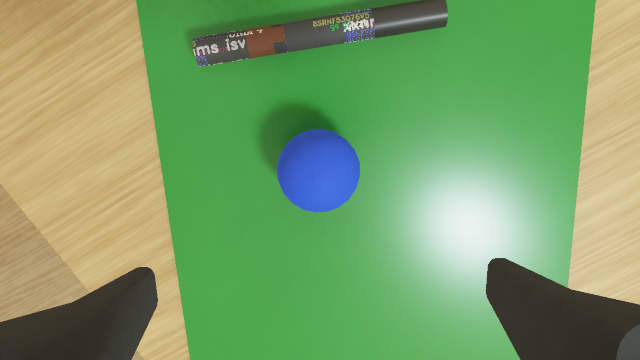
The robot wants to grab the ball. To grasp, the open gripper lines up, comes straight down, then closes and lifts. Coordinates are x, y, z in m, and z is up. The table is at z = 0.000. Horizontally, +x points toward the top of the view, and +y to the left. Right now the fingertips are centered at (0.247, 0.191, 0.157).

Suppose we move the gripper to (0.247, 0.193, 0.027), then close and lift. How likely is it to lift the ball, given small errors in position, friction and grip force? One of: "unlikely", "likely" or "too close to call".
likely

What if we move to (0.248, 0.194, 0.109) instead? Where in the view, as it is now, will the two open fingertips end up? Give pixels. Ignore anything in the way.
(189, 225) and (437, 218)

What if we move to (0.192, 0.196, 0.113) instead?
(192, 355) and (426, 349)
